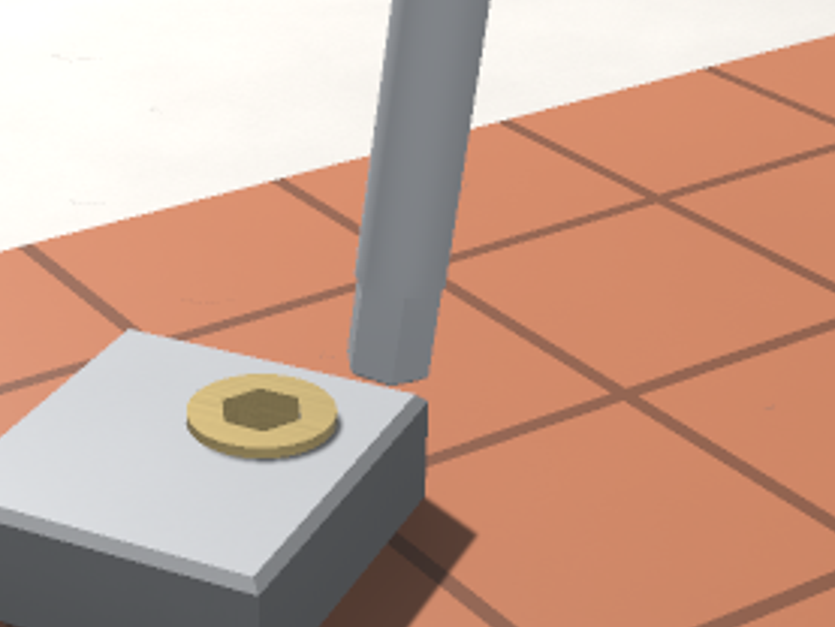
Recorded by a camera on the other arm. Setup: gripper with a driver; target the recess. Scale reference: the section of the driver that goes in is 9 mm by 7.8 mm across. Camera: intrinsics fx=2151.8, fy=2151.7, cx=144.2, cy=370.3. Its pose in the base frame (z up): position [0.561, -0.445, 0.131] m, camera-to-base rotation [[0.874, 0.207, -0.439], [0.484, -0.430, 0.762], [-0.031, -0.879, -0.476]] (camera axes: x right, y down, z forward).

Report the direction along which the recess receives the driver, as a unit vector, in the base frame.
[0.00, 0.00, -1.00]
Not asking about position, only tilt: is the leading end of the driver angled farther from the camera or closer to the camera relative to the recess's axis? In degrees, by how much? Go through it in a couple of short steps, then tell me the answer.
Leading end at (386, 368)
30 mm back along its center line: (428, 86)
If it were straight, that would be at (394, 87)
The difference has a component of 2.6 px farther from the camera
At about 3.86 px/mm, that's 2.6 / 3.86 = 0.7 mm
Its tail end leans asin(0.7 / 30) = 1° that way, so its leading end points closer to the camera
Final answer: Closer, 1°
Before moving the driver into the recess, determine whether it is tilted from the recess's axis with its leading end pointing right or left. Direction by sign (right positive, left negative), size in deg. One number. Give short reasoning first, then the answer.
Leading end at (386, 368)
30 mm back along its center line: (428, 86)
If it were straight, that would be at (394, 87)
The difference has a component of 34.4 px right
At about 10.72 px/mm, that's 34.4 / 10.72 = 3.2 mm
Its tail end leans asin(3.2 / 30) = 6° that way, so its leading end points left
Final answer: -6
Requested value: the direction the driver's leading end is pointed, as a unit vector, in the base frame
[-0.09, -0.06, -0.99]
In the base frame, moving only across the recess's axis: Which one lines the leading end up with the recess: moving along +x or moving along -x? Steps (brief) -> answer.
Move right ≈ -13.0 mm, along [0.91, 0.42, 0.00]
Move farther from the camera ≈ 13.2 mm, along [-0.42, 0.91, 0.00]
x: -13.0 × 0.91 + 13.2 × -0.42 = -17.4 mm
Final answer: -x
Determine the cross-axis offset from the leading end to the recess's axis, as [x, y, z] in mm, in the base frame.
[-17.3, 6.6, 0.0]
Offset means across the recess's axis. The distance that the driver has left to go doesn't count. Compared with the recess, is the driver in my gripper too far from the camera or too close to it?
It's too close to the camera.
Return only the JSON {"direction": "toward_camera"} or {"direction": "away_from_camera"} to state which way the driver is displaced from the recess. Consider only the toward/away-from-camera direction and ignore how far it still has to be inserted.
{"direction": "toward_camera"}
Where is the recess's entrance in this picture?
(261, 409)
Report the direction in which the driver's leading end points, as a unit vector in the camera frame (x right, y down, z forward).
[-0.08, 0.88, 0.46]
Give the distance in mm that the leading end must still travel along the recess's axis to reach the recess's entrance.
12.4 mm
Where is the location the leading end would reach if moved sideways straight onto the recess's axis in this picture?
(260, 308)
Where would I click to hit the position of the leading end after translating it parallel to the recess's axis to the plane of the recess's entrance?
(384, 474)
